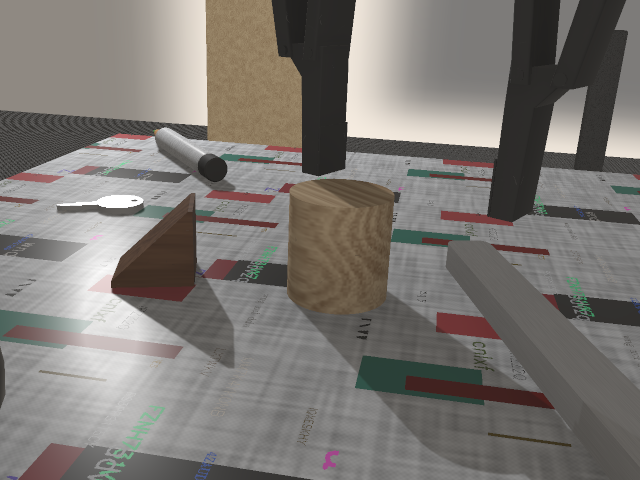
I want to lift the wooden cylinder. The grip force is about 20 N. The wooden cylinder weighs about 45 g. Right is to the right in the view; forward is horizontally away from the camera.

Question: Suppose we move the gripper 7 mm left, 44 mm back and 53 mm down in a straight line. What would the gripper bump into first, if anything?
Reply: The wooden cylinder
